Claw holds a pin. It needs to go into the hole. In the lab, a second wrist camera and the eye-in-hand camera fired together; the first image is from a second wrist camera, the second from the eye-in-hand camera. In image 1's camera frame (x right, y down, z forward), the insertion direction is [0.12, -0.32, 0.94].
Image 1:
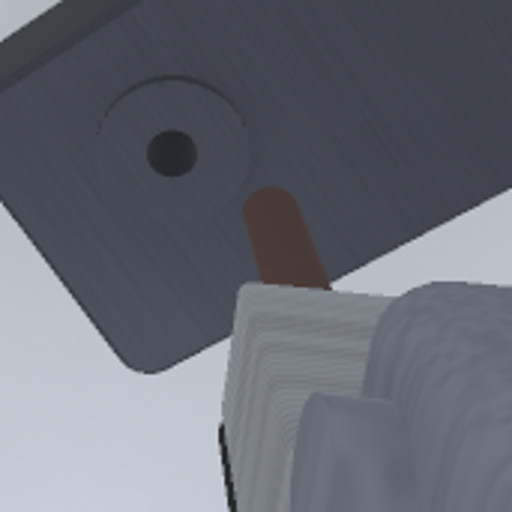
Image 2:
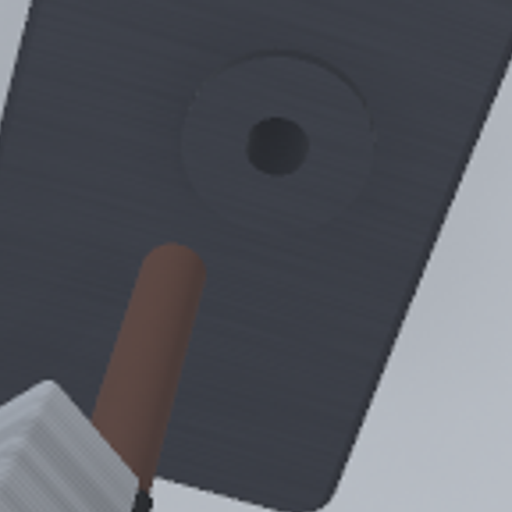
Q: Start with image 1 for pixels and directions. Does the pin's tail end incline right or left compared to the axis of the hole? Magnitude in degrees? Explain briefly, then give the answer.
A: Tip at (270, 212)
10 mm back along its center line: (285, 257)
If it were straight, that would be at (280, 260)
The difference has a component of 5.9 px right
At about 11.52 px/mm, that's 5.9 / 11.52 = 0.5 mm
Its tail end leans asin(0.5 / 10) = 3° that way, so its tip points left
Answer: 3° right

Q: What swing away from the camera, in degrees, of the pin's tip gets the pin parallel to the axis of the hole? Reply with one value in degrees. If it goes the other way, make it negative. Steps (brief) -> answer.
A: Tip at (270, 212)
10 mm back along its center line: (285, 257)
If it were straight, that would be at (280, 260)
The difference has a component of 1.7 px towards the camera
At about 10.13 px/mm, that's 1.7 / 10.13 = 0.2 mm
Its tail end leans asin(0.2 / 10) = 1° that way, so its tip points away from the camera
Answer: -1
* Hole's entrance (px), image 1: (172, 154)
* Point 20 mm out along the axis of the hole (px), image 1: (171, 233)
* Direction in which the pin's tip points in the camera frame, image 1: [0.07, -0.30, 0.95]
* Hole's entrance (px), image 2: (277, 146)
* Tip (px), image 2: (173, 272)
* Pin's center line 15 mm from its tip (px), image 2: (145, 366)
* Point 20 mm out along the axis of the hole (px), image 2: (259, 237)
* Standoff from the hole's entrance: 14.4 mm
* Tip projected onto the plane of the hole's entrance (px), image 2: (192, 205)
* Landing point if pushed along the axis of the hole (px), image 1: (259, 157)
